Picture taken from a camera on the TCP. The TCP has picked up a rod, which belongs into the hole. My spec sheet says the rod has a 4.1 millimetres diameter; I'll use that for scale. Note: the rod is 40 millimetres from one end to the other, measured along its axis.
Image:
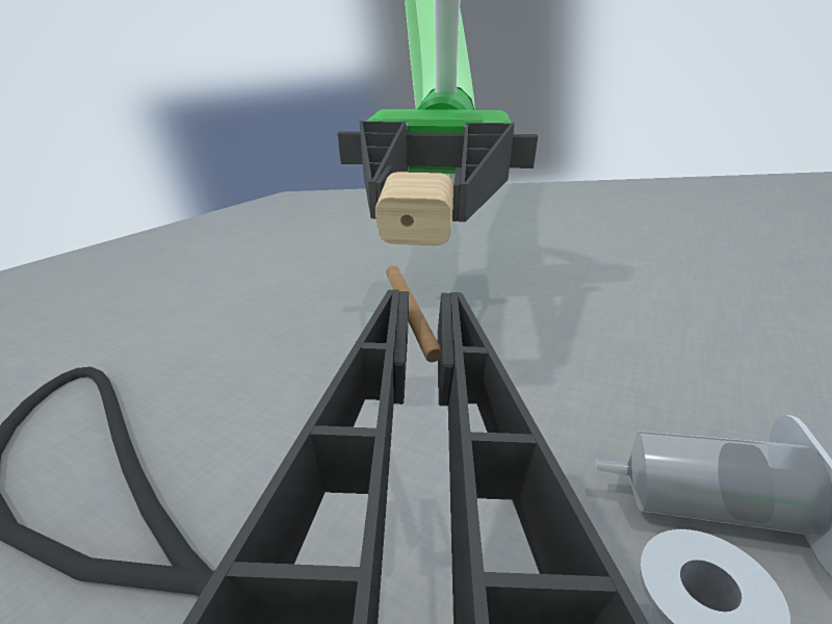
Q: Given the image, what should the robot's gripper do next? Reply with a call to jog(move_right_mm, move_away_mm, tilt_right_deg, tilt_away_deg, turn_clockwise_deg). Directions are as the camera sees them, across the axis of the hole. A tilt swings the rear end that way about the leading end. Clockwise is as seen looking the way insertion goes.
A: jog(0.5, -1.8, -20, 13, 0)
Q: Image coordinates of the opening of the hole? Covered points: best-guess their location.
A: (407, 220)
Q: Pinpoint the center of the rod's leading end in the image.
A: (392, 271)
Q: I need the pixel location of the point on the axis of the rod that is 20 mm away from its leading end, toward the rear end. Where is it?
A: (410, 307)
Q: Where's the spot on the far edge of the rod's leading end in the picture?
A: (391, 277)
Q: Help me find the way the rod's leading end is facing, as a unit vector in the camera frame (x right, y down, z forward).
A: [-0.27, -0.54, 0.80]
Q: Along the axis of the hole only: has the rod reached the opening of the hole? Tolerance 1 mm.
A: no
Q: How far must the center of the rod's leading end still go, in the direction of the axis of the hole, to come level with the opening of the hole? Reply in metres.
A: 0.0269 m
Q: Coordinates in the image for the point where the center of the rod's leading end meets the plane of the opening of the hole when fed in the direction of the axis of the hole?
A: (404, 225)
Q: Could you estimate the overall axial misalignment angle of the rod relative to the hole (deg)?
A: 24°
